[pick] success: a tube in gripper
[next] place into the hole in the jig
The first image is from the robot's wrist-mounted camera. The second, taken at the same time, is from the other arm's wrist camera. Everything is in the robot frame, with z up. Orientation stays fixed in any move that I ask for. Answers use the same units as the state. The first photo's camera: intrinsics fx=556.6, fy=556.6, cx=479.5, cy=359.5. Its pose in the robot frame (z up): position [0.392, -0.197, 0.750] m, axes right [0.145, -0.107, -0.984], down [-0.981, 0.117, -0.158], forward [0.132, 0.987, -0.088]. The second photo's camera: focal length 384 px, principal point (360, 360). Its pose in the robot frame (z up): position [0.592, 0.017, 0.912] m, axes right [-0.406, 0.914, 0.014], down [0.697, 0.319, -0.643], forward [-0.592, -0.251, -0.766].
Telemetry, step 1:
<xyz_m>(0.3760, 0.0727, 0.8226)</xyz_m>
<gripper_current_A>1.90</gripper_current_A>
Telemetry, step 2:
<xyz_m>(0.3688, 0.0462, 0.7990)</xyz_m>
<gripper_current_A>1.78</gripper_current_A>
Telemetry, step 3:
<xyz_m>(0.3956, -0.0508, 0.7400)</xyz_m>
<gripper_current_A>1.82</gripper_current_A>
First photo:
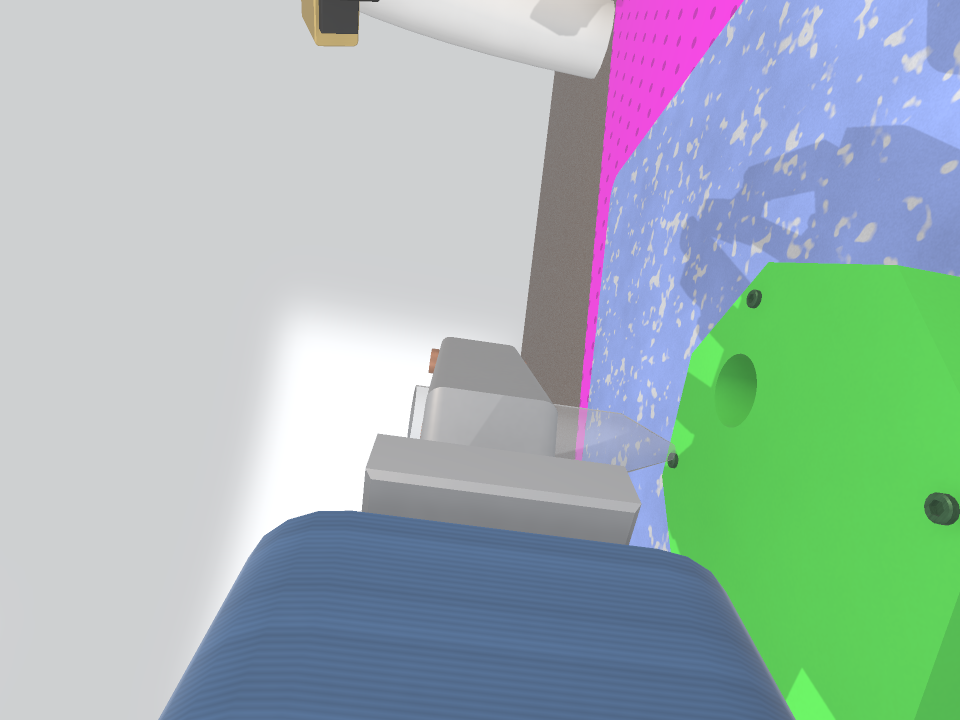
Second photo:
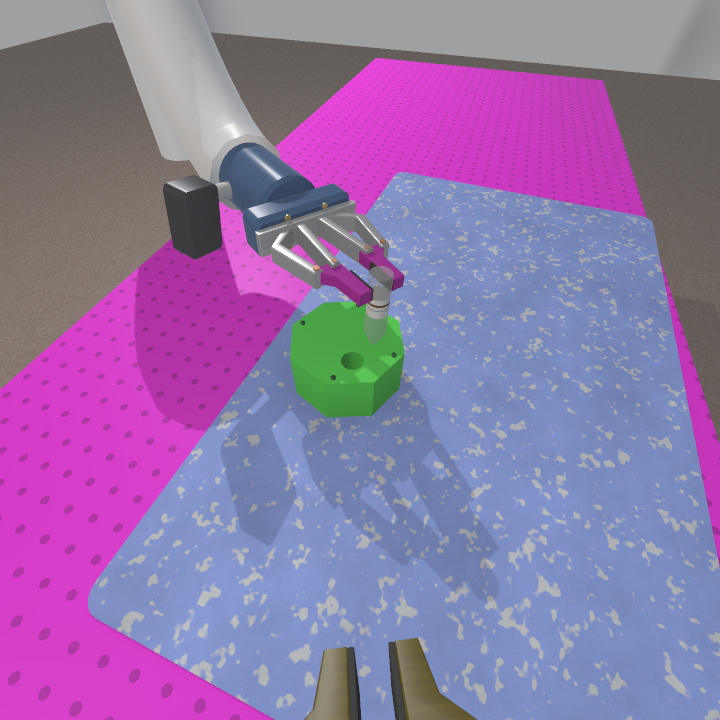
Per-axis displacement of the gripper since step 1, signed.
(0.0196, -0.1235, -0.0826)

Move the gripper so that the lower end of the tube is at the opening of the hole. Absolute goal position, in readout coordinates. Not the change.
(0.4127, -0.0616, 0.7307)
